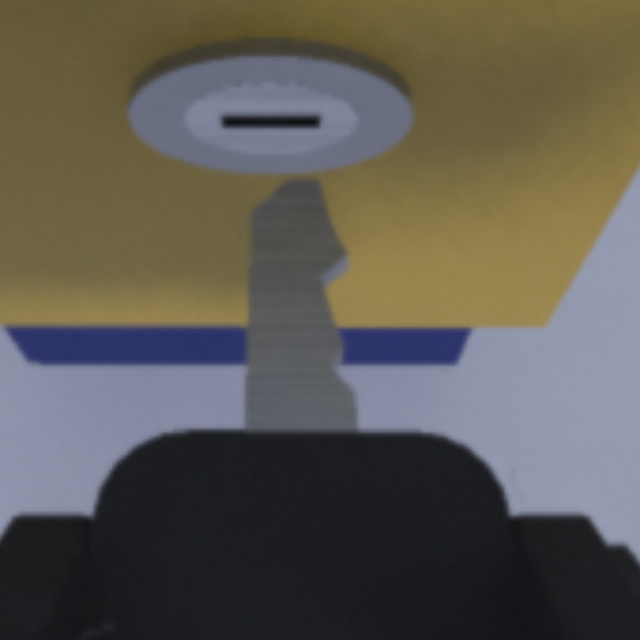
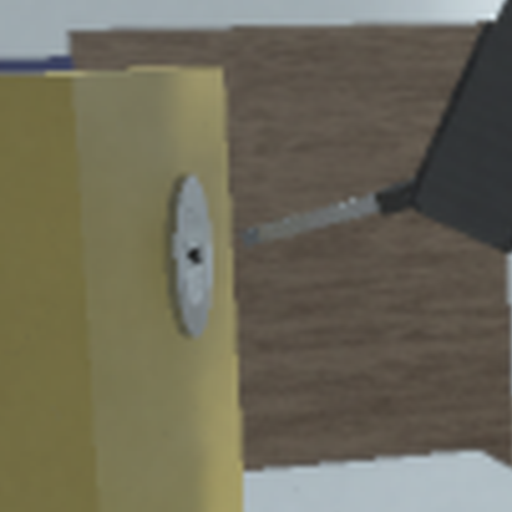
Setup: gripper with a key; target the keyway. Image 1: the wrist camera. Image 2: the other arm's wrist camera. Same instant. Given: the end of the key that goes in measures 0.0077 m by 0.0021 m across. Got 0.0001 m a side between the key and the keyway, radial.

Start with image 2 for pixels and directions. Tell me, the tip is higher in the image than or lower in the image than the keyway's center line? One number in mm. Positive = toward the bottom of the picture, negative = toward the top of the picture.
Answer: -2.4
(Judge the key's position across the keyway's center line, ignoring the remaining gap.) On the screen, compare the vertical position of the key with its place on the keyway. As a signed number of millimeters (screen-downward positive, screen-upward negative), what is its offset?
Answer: -2.4 mm
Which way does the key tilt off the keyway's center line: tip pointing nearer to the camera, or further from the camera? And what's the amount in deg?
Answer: 1.6° further
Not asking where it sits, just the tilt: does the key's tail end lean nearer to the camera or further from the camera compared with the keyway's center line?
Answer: Nearer
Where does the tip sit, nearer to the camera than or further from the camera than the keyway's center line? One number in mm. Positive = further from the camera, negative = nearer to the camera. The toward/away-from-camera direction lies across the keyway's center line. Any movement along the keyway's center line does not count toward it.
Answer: 2.3
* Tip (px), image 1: [303, 187]
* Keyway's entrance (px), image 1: [270, 120]
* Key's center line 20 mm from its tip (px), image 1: [302, 434]
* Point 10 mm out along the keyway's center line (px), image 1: [269, 240]
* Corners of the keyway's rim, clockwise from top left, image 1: [220, 114], [321, 114], [320, 126], [221, 126]
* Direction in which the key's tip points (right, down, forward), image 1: [0.00, -0.76, 0.64]
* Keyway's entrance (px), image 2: [194, 256]
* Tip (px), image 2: [244, 238]
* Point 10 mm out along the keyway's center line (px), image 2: [266, 255]
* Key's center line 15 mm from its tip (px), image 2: [346, 210]
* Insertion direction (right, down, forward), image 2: [-1.00, 0.01, 0.07]
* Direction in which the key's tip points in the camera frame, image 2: [-0.96, 0.25, 0.12]
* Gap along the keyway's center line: 6.5 mm
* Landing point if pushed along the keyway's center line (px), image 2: [198, 239]
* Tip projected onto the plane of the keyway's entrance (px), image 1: [303, 109]
